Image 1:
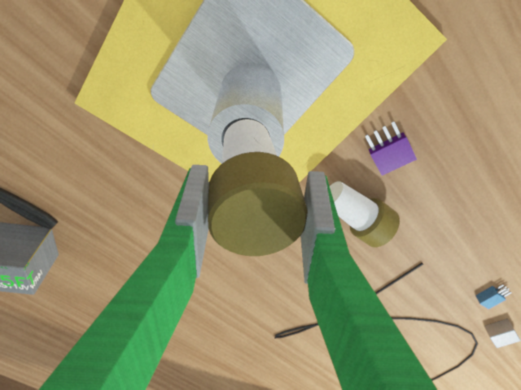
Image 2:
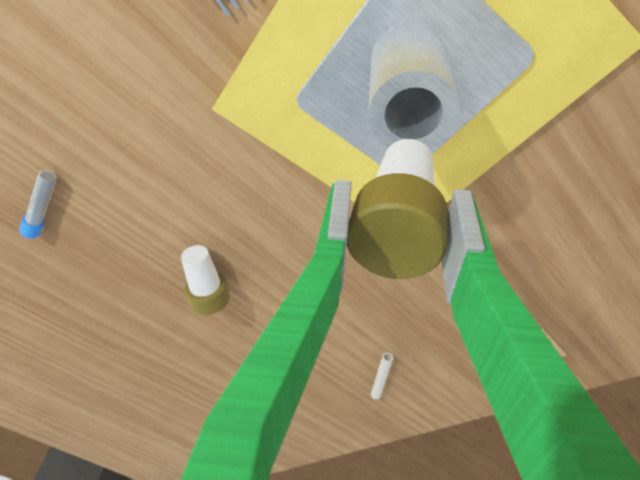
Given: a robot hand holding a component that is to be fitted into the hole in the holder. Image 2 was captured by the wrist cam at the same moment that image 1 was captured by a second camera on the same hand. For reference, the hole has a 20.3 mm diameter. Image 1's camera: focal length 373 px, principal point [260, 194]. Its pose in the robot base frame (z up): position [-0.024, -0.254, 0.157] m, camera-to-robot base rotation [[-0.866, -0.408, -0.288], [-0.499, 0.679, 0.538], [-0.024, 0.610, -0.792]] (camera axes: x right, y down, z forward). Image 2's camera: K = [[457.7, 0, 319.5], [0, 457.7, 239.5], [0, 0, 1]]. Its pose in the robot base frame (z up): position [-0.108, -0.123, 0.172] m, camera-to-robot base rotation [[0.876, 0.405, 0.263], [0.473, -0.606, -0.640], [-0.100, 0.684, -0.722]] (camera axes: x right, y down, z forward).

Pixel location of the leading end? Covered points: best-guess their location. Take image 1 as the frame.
[246, 139]
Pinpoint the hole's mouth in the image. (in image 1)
[245, 140]
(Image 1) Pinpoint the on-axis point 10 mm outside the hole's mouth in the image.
[244, 152]
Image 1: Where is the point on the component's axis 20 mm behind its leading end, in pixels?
[251, 172]
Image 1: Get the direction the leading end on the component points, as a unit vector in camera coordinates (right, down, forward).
[-0.10, -0.63, 0.77]
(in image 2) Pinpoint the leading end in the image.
[408, 160]
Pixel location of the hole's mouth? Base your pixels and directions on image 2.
[413, 114]
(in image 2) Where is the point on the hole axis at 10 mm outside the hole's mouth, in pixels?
[414, 128]
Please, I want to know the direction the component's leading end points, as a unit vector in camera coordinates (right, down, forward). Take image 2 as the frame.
[0.23, -0.65, 0.73]
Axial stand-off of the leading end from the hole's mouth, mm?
15.8 mm
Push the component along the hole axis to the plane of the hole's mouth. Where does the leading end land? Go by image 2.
[406, 136]
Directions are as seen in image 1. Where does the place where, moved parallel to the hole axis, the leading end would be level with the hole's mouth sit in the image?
[248, 120]
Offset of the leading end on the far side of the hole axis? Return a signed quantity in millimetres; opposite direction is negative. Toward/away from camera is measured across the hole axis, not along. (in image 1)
-9.1
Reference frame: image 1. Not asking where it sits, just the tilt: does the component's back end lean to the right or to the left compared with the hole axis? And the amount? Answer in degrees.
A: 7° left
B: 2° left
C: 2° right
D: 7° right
D
